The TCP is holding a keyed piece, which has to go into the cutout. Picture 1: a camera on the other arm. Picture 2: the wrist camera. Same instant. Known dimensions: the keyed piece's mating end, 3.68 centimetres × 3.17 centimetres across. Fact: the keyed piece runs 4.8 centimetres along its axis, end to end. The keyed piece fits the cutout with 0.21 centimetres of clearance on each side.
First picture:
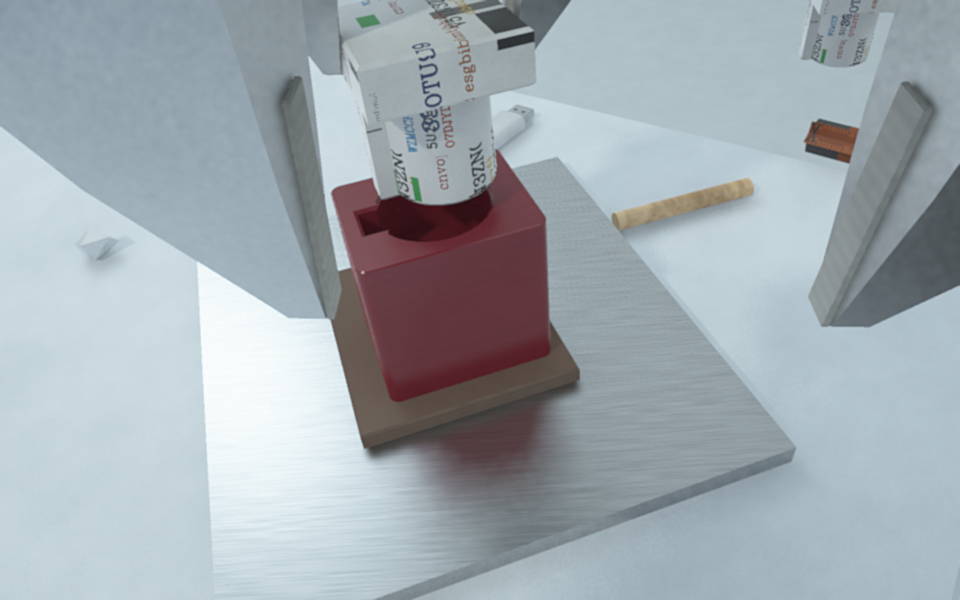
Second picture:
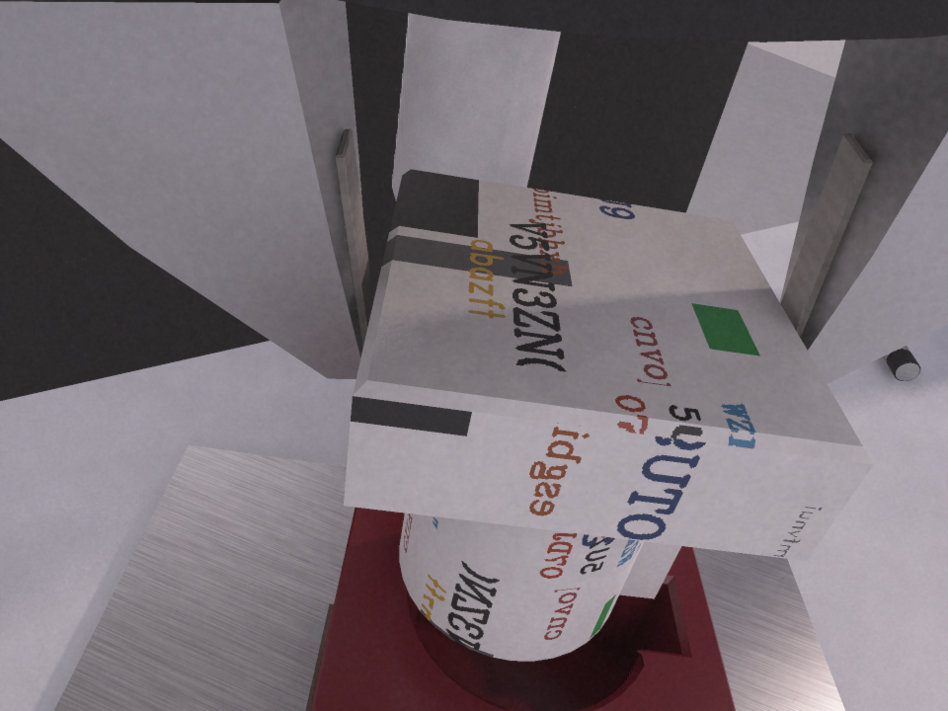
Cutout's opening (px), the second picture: (530, 594)
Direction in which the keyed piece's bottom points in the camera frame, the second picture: [-0.16, 0.78, 0.60]
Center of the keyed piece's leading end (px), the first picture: (445, 177)
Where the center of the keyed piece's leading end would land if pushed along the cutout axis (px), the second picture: (497, 595)
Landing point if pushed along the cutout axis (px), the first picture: (448, 198)
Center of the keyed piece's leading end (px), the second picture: (507, 563)

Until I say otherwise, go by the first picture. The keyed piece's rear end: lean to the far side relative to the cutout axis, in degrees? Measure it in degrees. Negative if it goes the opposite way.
1

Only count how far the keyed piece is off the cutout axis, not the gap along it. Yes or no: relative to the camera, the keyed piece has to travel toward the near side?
Yes

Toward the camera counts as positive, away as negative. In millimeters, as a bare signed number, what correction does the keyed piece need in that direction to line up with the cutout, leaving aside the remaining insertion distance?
1.8
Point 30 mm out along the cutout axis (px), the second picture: (578, 454)
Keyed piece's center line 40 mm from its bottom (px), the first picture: (426, 49)

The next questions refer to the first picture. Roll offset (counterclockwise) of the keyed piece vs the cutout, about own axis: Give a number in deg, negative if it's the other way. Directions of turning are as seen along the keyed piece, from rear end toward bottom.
1
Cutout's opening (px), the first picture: (433, 203)

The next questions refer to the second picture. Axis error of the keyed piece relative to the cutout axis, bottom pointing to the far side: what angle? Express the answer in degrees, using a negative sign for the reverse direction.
1

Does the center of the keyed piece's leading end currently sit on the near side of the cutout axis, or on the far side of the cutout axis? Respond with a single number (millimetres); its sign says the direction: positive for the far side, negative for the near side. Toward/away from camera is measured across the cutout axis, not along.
-2.1

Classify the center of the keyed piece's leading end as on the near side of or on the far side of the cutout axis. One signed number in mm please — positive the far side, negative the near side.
-2.1
